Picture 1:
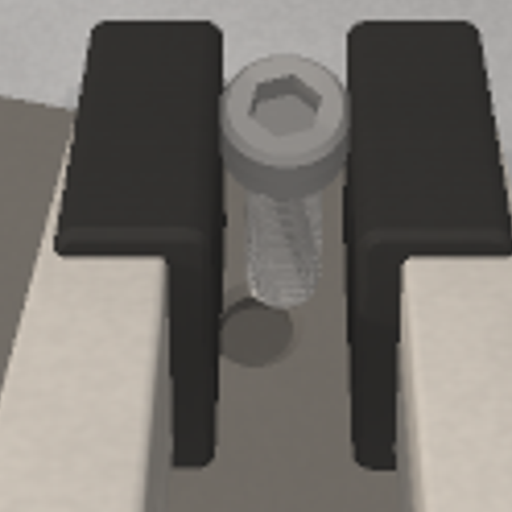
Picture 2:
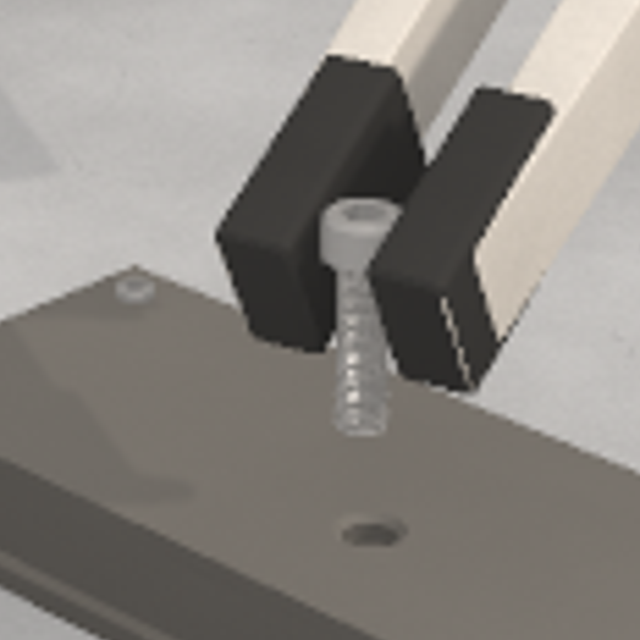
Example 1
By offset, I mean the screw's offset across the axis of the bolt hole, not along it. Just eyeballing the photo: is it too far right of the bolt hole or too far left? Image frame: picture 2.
It's too far left.
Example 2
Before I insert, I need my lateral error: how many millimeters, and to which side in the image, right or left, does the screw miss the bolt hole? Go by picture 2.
1.0 mm, left
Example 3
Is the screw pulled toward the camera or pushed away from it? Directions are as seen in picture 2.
pushed
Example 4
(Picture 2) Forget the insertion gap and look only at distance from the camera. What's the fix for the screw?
Move it toward the camera.
